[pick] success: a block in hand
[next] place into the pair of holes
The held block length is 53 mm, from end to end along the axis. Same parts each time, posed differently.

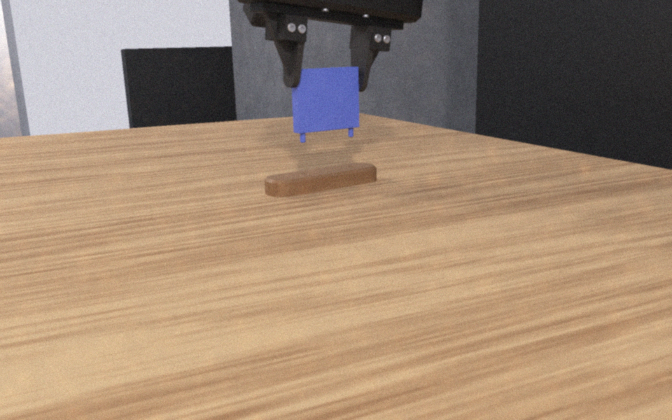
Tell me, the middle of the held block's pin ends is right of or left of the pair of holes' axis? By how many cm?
0.00 cm
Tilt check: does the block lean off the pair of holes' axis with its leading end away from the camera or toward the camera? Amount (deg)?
0°
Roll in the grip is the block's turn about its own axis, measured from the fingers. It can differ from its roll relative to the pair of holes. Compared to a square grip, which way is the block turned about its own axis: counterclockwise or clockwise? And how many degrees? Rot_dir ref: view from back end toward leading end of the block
0°
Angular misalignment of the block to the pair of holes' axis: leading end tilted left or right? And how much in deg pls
0°
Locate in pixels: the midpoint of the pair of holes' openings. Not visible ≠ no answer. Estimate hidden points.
[328, 169]

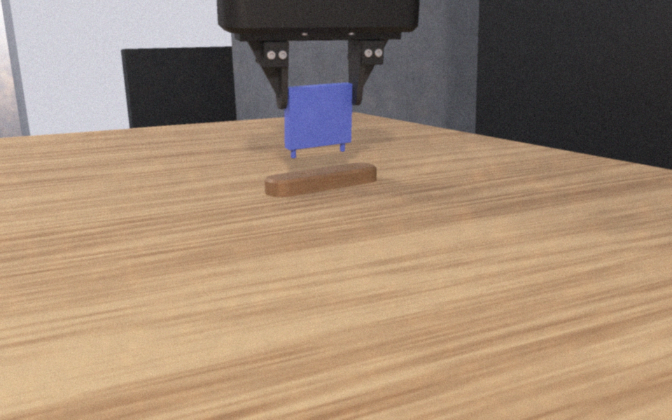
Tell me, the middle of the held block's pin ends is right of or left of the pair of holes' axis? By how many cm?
Left, 0.72 cm
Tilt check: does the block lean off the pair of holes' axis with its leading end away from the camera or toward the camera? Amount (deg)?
Away, 6°
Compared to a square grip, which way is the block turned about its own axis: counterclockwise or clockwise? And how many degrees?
Counterclockwise, 11°
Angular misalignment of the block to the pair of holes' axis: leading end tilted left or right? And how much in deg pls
Left, 2°
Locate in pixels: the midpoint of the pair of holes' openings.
[328, 169]

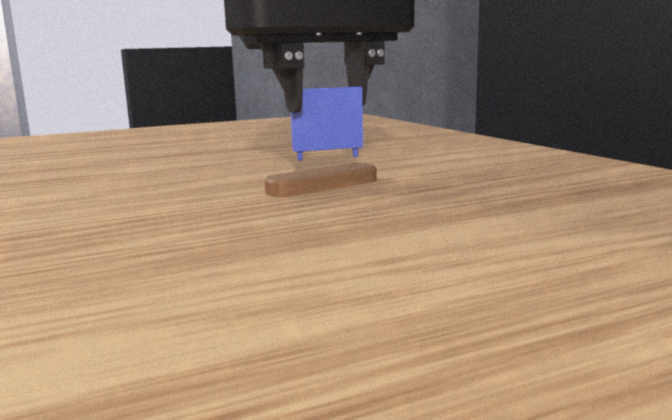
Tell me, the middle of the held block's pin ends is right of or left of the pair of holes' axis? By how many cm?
0.00 cm
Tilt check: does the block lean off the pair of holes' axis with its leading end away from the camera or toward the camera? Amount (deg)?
0°
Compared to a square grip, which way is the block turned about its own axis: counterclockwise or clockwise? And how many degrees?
Clockwise, 21°
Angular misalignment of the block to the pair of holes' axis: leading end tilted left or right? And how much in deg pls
0°
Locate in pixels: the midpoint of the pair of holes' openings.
[328, 169]

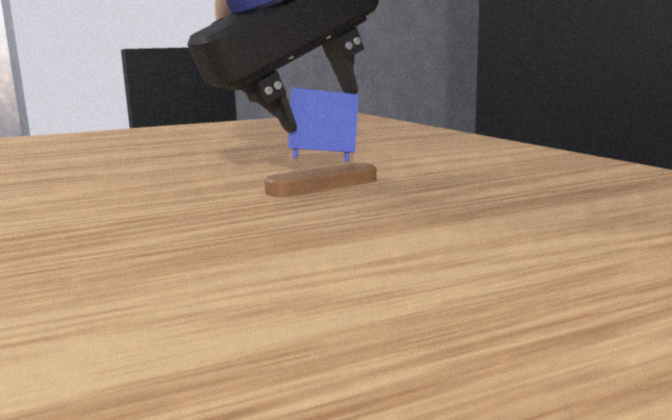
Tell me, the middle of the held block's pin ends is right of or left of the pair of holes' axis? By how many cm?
Left, 0.53 cm
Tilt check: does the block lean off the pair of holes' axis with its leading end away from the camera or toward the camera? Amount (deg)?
Toward, 10°
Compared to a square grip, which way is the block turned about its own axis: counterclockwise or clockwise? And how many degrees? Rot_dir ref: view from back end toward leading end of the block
Clockwise, 7°
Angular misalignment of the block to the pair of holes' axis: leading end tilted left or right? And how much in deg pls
Left, 5°
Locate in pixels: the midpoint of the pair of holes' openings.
[328, 169]

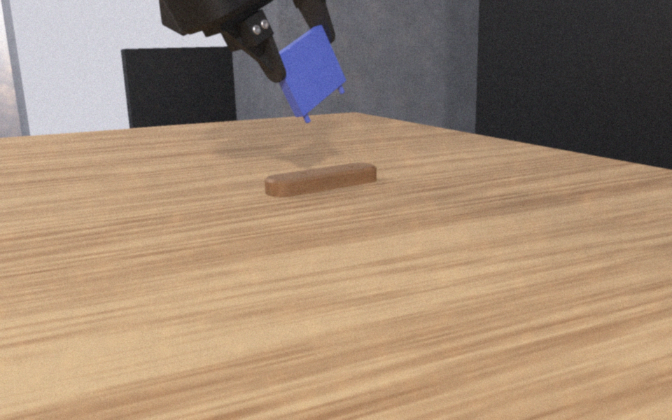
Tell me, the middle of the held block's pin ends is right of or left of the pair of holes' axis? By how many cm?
Left, 0.04 cm
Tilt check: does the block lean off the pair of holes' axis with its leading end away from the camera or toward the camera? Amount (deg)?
Away, 13°
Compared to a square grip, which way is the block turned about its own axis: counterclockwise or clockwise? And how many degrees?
0°
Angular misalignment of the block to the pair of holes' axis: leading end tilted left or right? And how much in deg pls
Right, 23°
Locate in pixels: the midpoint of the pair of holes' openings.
[328, 169]
